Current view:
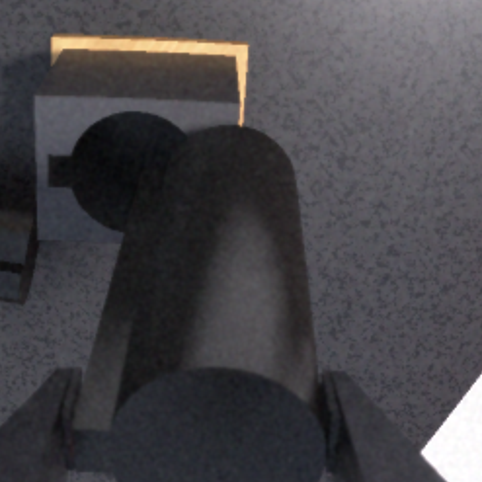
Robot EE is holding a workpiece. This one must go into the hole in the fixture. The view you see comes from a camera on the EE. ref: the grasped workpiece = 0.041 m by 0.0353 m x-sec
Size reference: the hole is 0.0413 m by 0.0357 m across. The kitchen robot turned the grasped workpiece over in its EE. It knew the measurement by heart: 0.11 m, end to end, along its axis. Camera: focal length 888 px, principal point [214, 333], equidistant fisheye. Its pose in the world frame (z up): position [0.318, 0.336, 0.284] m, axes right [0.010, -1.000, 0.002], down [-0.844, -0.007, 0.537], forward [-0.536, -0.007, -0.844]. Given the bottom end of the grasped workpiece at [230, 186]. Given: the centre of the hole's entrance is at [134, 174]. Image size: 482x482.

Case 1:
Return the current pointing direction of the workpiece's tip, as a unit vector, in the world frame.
[0.00, -0.04, -1.00]
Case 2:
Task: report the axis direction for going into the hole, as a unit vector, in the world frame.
[0.00, 0.00, -1.00]
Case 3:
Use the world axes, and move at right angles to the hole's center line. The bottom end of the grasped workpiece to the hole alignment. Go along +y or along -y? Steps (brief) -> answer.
Move right ≈ -25.7 mm, along [-0.08, -1.00, 0.00]
Move farther from the camera ≈ -0.9 mm, along [-1.00, 0.08, 0.00]
y: -25.7 × -1.0 + -0.9 × 0.08 = 25.6 mm
Answer: +y
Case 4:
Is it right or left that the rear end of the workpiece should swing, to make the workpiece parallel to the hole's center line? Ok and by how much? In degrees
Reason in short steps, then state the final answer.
Tip at [230, 186]
50 mm back along its center line: [225, 277]
If it were straight, that would be at [234, 277]
The difference has a component of 8.6 px left
At about 4.61 px/mm, that's 8.6 / 4.61 = 1.9 mm
Its rear end leans asin(1.9 / 50) = 2° that way, so its tip points right
Answer: Right, 2°
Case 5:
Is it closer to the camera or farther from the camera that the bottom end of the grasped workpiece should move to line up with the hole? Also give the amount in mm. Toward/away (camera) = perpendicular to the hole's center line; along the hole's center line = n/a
Closer, 0.9 mm
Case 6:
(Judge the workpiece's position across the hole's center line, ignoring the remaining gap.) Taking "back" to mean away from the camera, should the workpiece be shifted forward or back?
forward
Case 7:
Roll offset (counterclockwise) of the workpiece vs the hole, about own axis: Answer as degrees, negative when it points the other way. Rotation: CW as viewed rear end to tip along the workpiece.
2
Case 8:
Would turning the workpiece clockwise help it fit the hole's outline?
Yes.
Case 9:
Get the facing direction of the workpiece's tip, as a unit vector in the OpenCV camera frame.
[0.04, -0.54, 0.84]
